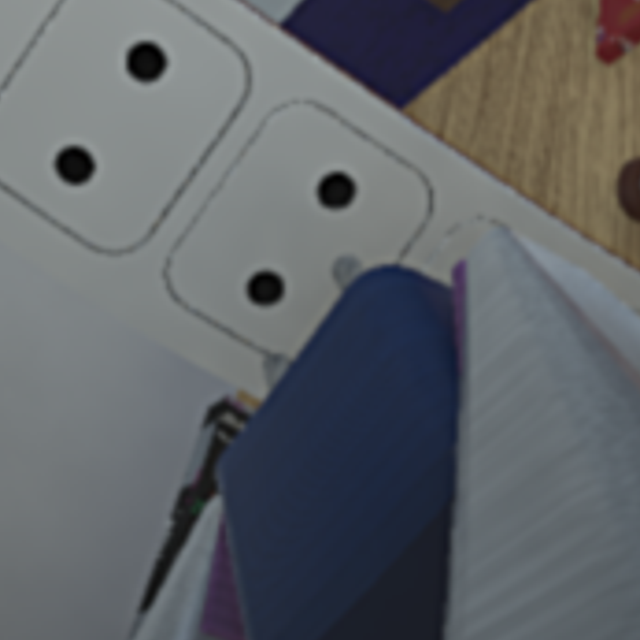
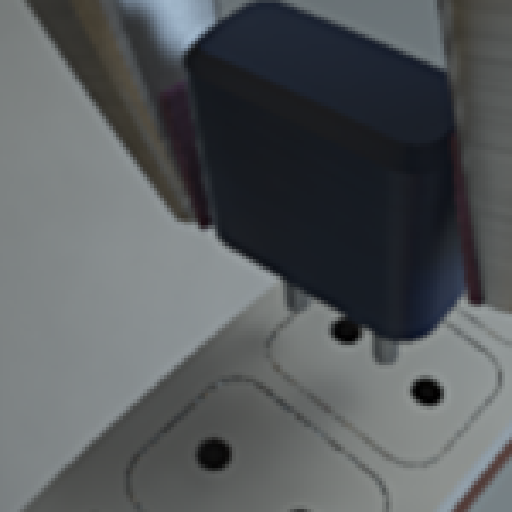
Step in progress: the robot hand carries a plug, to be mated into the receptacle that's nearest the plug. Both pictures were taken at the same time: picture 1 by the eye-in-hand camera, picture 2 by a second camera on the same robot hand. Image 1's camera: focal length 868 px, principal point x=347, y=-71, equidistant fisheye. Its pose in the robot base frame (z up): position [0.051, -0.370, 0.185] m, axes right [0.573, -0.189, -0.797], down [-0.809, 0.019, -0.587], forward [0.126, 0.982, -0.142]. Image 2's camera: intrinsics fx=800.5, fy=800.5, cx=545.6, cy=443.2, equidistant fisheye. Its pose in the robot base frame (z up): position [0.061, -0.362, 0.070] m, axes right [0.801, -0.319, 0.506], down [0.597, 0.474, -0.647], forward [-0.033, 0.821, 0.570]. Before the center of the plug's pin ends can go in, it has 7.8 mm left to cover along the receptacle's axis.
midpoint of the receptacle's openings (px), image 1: x=300, y=240
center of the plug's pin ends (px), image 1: x=310, y=315
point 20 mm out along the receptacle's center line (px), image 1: x=321, y=289
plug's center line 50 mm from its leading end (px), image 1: x=407, y=563
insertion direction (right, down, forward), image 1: [-0.19, 0.02, 0.98]
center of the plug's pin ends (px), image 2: x=340, y=329
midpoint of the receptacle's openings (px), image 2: x=386, y=360
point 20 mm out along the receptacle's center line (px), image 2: x=406, y=291
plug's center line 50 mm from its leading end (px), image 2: x=332, y=98
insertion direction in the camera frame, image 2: [-0.32, 0.47, 0.82]
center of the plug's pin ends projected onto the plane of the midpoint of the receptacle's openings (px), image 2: x=335, y=355
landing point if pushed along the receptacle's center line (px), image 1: x=302, y=295
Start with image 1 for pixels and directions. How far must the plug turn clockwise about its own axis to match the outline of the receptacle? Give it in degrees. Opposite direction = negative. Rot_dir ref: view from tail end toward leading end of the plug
+4
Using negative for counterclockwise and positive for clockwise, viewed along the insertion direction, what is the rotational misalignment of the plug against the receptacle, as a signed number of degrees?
-4°
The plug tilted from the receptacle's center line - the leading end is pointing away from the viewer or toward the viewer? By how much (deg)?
toward, 9 degrees
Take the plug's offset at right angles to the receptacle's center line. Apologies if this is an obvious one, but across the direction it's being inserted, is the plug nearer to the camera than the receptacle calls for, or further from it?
further
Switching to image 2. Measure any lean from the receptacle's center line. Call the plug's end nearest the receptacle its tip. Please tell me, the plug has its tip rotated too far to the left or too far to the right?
Too far to the right.
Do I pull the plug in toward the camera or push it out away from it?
Push it out away from the camera, 1.3 mm.
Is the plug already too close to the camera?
Yes
